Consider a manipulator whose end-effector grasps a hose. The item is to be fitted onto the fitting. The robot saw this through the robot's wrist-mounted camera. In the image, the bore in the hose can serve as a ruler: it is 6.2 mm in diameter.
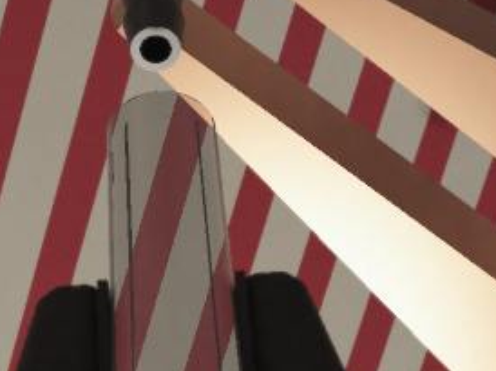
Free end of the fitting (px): (155, 49)
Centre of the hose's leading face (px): (161, 131)
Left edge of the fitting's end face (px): (130, 50)
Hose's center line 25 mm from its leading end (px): (176, 360)
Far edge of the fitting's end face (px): (157, 71)
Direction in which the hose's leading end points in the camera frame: [-0.09, -0.67, 0.73]

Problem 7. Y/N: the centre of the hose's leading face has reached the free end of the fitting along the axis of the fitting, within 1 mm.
No
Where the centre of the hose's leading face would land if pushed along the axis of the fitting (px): (157, 65)
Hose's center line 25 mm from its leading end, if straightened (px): (173, 324)

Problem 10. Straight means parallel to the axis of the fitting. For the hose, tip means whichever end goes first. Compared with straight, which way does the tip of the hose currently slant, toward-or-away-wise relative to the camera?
Toward the camera

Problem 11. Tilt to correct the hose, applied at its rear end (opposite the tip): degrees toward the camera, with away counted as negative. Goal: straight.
8.1°

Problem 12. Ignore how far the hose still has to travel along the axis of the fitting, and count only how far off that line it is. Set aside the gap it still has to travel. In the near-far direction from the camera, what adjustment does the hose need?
Move it nearer the camera.

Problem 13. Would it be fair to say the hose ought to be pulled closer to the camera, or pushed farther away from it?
pulled
